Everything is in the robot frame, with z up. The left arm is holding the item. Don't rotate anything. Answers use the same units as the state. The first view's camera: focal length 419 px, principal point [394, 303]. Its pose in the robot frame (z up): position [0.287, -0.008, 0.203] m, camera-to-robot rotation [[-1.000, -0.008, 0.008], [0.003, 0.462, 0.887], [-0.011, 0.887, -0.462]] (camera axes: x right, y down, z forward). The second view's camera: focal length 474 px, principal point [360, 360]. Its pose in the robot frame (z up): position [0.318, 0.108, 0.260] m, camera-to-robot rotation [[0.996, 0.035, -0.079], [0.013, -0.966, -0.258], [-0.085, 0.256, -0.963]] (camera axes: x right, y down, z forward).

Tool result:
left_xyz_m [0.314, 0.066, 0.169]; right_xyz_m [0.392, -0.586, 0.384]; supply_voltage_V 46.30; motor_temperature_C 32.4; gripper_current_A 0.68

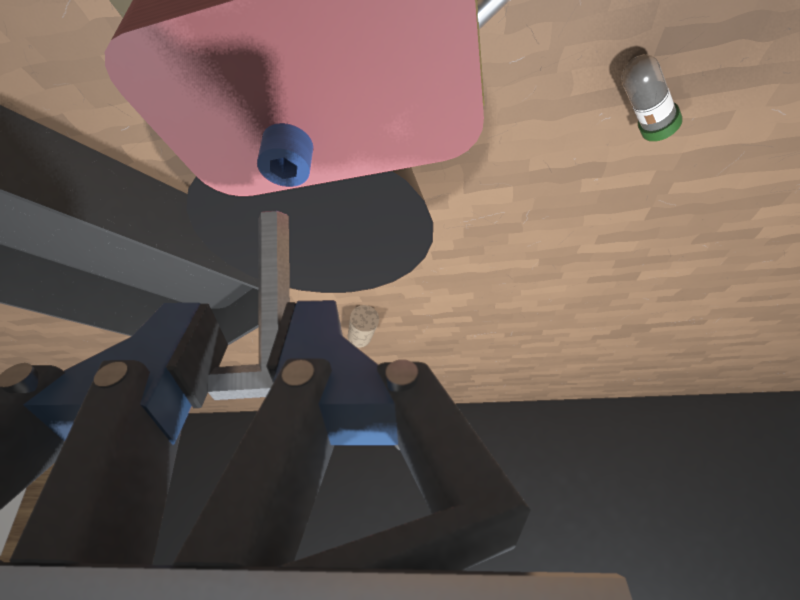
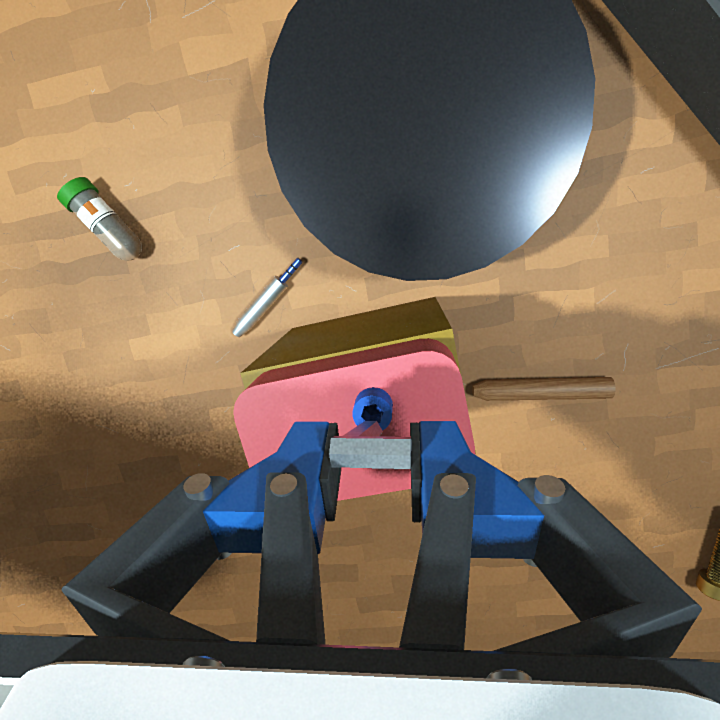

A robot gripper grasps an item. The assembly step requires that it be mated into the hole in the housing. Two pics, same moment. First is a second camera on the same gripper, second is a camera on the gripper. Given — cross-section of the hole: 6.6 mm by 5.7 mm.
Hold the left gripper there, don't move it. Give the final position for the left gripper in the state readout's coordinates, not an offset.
[0.314, 0.066, 0.169]
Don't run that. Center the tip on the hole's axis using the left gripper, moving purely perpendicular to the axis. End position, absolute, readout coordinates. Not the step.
[0.314, 0.066, 0.169]
